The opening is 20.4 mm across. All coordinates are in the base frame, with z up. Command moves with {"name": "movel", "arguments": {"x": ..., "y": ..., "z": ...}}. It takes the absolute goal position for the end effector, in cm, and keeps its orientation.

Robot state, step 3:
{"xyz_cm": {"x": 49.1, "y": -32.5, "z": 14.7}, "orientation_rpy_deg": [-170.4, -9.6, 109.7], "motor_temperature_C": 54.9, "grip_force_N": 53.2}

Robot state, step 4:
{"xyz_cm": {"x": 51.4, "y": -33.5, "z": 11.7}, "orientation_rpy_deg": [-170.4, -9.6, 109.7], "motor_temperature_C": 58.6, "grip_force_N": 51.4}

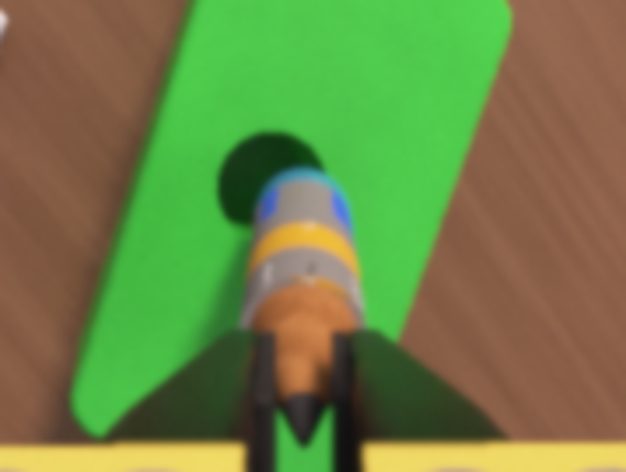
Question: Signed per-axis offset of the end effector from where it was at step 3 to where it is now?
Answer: {"x": 2.3, "y": -1.0, "z": -3.0}
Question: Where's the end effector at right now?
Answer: {"x": 51.4, "y": -33.5, "z": 11.7}
